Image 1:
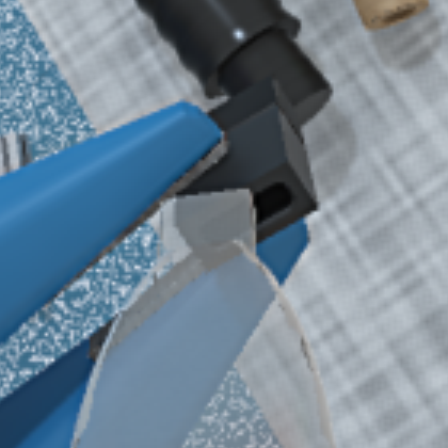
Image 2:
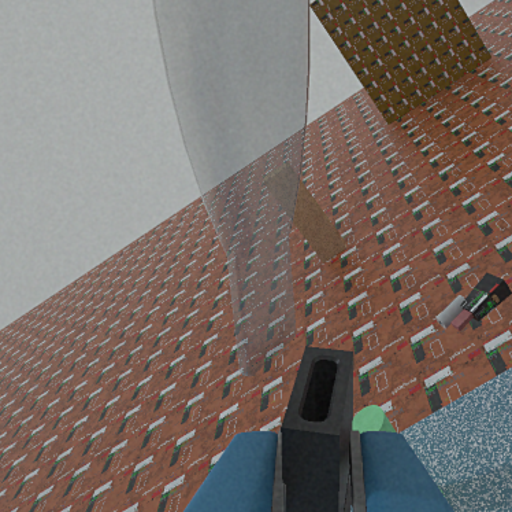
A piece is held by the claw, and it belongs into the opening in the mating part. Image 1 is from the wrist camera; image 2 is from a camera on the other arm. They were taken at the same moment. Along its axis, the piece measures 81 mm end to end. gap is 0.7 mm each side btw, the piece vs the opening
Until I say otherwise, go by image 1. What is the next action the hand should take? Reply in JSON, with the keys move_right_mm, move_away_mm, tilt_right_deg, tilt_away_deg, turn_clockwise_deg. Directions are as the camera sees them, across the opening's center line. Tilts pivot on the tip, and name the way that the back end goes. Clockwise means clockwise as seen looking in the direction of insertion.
{"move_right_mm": 4.5, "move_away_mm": 5.2, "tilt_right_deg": 1, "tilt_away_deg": 3, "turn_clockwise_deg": -24}
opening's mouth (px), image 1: (247, 217)
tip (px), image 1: (207, 200)
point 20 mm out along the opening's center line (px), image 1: (255, 305)
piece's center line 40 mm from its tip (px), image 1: (203, 393)
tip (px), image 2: (269, 353)
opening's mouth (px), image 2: (320, 385)
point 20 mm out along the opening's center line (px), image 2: (319, 254)
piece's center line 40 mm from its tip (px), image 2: (242, 55)
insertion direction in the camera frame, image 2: [0.01, 0.96, 0.27]
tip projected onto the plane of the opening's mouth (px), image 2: (270, 388)
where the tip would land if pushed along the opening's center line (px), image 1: (206, 180)
